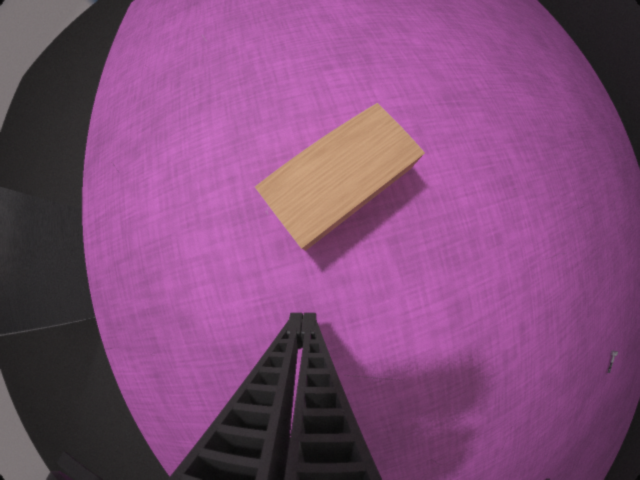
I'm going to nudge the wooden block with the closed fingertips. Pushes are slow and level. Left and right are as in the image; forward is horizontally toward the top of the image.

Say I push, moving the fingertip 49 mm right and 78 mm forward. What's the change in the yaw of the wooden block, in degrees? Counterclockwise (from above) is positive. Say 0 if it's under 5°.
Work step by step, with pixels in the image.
The push goes from [303, 320] to [404, 154].
In the image, it goes mostly up.
The center of mass is at [342, 174].
The push's line passes right of the center of mass.
Pushing up, right of the center of mass, turns it counterclockwise.
Answer: 13
